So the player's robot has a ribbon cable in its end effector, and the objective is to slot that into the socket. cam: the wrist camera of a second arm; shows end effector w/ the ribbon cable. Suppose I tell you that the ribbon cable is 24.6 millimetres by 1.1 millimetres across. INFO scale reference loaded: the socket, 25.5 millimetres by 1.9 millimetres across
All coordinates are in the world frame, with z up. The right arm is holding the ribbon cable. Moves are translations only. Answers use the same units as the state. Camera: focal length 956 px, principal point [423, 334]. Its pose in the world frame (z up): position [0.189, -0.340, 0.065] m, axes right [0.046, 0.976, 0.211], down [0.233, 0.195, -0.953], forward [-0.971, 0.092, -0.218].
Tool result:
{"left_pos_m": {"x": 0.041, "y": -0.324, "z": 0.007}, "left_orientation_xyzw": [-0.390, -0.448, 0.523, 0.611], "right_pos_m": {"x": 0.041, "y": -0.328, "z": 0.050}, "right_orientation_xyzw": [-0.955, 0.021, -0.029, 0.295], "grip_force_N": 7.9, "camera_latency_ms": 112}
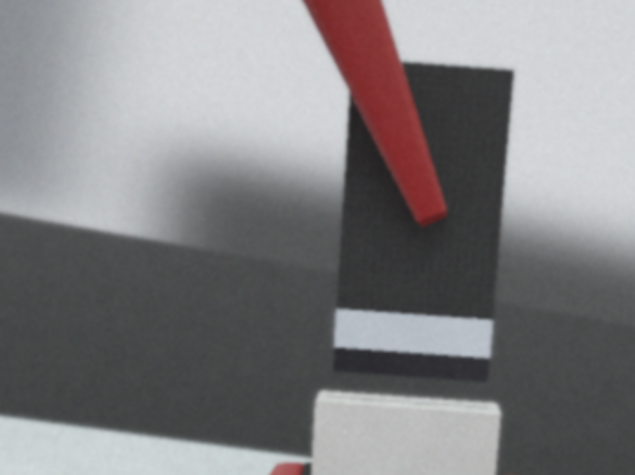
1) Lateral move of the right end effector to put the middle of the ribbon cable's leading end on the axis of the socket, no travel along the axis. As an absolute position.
{"x": 0.041, "y": -0.328, "z": 0.050}

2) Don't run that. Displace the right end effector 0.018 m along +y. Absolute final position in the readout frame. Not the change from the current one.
{"x": 0.041, "y": -0.310, "z": 0.050}
